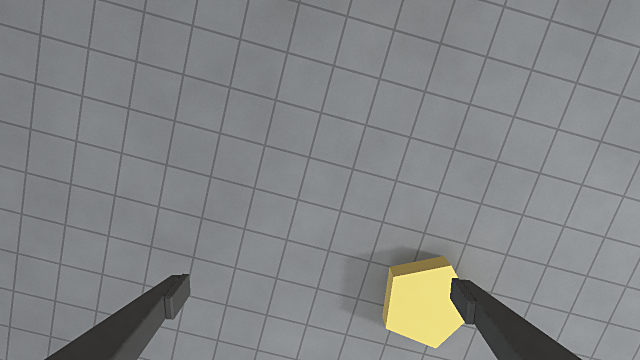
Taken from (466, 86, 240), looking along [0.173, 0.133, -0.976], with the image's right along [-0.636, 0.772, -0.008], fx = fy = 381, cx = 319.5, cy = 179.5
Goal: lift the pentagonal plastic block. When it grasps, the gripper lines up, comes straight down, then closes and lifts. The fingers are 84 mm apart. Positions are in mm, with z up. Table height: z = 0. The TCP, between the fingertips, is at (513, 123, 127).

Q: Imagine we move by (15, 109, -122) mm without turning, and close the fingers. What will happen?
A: It's held firmly, and lifts cleanly.

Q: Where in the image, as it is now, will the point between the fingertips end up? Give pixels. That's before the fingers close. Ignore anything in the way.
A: (431, 307)

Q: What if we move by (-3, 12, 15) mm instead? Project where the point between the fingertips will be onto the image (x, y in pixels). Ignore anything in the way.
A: (357, 328)

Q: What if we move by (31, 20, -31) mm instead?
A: (309, 330)
